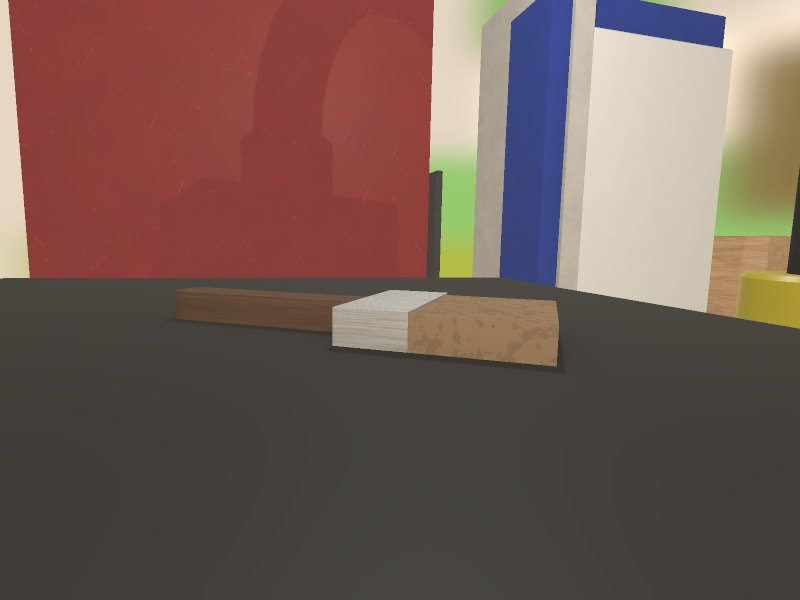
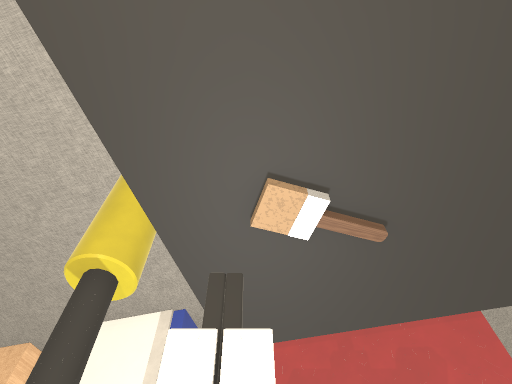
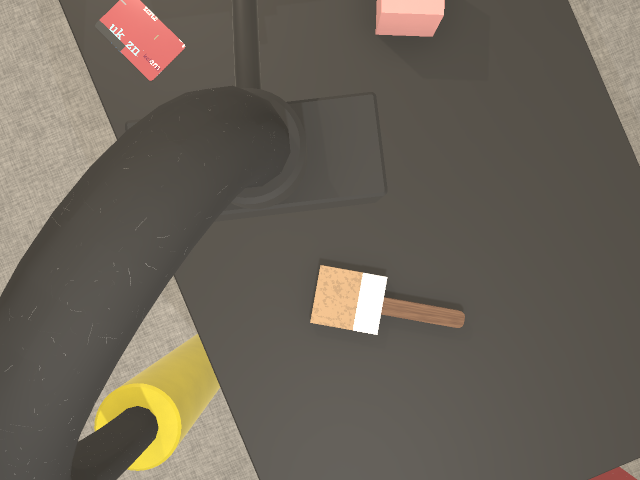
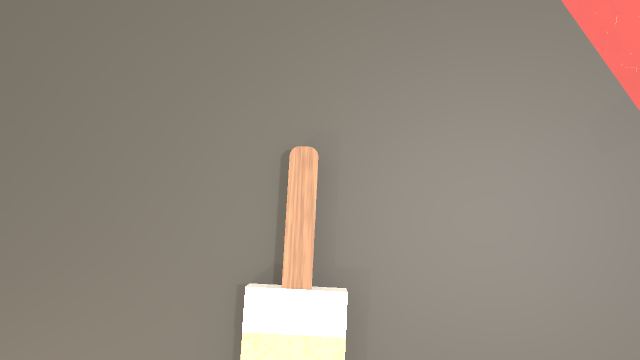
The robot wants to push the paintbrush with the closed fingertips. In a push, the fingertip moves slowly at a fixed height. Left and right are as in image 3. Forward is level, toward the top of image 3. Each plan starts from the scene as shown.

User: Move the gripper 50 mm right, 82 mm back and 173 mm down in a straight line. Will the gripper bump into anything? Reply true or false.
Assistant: false

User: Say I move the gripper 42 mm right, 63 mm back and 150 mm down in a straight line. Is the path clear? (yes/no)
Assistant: yes

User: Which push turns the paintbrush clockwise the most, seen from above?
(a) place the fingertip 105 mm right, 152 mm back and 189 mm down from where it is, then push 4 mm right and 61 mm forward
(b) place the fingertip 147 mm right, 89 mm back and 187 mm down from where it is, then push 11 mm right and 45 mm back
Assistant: (b)

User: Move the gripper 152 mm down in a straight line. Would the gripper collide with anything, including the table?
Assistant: No

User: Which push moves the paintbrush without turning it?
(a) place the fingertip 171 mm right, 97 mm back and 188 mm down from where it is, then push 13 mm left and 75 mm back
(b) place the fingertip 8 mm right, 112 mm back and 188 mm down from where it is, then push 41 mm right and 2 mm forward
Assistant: (b)

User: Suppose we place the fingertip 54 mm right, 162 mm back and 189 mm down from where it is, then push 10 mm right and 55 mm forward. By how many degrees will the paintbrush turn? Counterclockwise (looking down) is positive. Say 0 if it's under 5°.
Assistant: -19

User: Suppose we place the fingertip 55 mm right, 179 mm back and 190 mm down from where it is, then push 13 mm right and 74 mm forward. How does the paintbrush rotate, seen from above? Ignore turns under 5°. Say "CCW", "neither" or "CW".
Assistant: CW

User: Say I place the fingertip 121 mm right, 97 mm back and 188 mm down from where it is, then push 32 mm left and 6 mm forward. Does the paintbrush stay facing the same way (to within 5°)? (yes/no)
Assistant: no

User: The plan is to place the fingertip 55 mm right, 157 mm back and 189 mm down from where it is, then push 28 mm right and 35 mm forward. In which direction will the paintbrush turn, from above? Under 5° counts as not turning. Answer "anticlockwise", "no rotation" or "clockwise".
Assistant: no rotation
